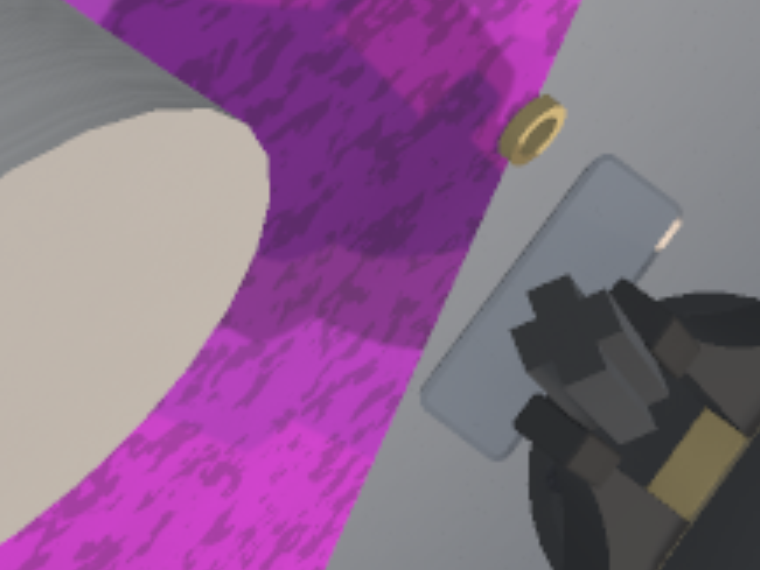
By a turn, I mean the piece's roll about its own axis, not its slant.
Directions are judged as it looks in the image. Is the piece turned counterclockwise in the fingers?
No

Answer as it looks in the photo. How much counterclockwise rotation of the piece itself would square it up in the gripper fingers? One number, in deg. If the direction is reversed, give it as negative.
31

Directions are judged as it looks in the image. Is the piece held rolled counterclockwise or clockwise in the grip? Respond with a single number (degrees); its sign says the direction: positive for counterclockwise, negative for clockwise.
-31
